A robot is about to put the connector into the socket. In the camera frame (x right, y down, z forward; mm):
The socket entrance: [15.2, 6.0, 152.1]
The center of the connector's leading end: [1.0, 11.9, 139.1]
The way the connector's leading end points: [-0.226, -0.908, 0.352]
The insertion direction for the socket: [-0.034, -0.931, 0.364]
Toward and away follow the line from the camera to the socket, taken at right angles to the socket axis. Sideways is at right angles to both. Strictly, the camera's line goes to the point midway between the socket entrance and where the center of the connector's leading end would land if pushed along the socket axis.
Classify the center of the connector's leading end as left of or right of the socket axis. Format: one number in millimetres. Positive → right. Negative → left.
-13.7
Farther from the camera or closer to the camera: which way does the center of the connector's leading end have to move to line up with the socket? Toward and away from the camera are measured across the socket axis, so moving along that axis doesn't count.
farther
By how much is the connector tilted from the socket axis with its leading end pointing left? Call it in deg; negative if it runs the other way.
11
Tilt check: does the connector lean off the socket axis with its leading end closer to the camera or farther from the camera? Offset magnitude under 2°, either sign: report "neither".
neither
